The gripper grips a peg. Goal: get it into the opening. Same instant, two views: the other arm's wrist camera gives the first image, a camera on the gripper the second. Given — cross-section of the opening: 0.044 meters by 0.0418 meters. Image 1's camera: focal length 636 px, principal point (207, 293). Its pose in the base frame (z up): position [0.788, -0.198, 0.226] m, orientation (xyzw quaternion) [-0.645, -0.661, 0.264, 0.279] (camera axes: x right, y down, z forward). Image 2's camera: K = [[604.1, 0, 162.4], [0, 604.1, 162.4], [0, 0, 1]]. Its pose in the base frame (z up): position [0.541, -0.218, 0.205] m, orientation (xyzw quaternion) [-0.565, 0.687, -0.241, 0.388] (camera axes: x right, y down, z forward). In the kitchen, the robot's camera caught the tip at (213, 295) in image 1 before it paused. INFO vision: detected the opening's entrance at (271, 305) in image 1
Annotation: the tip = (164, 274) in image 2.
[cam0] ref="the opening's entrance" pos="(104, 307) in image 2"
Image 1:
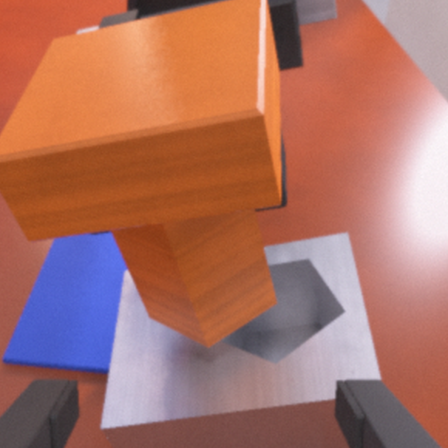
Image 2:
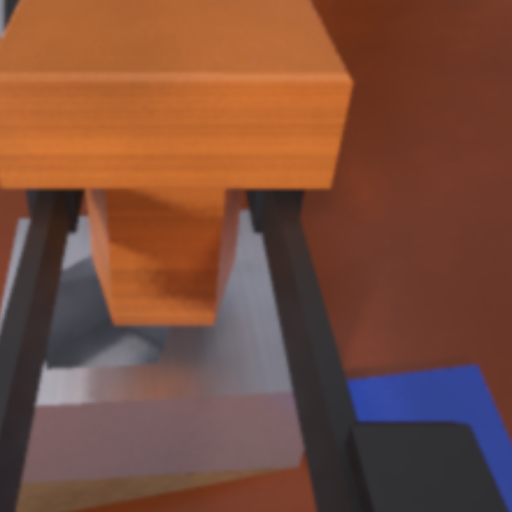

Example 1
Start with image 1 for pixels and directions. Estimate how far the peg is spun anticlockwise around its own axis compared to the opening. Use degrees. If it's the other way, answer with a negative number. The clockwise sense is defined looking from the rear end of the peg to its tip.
-3
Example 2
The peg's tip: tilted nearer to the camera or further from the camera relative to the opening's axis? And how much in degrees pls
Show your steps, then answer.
If it were straight, the peg would be seen about 47° from end-on
It's seen about 47° from end-on
Its rear end leans 47 - 47 = 0°
Answer: 0 degrees
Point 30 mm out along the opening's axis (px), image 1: (253, 232)
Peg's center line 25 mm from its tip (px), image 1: (192, 232)
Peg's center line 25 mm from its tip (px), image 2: (164, 201)
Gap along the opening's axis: 10.0 mm
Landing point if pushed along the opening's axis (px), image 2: (163, 299)
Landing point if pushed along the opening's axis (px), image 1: (220, 317)
